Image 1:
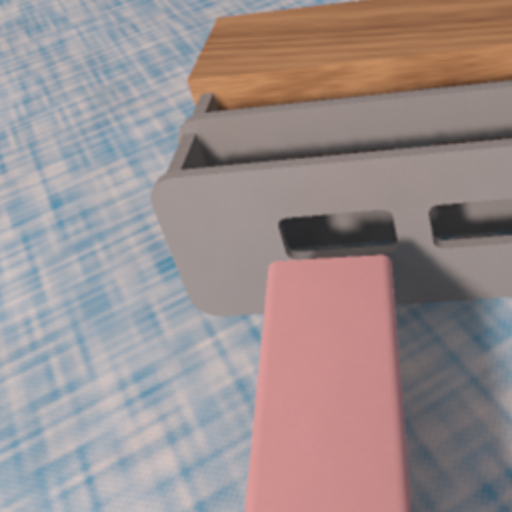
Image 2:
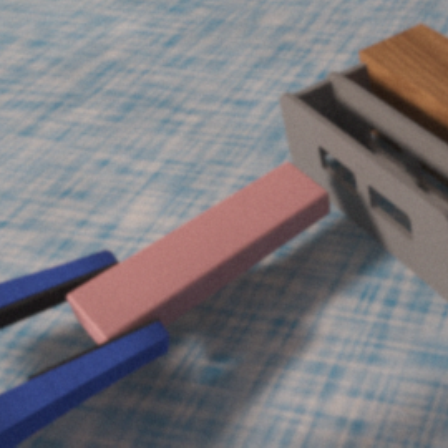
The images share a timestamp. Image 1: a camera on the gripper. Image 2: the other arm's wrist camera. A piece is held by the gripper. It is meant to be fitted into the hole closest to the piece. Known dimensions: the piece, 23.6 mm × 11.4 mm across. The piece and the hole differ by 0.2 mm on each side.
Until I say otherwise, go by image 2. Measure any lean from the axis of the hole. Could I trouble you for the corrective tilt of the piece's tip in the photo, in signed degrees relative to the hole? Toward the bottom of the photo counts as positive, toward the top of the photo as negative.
+4°
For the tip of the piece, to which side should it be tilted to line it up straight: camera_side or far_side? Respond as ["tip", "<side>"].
["tip", "camera_side"]
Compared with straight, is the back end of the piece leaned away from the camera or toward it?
Toward the camera
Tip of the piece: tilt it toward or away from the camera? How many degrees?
Toward, 4°
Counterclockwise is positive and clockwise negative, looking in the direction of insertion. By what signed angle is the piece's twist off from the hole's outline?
-7°
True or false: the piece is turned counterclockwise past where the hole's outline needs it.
False
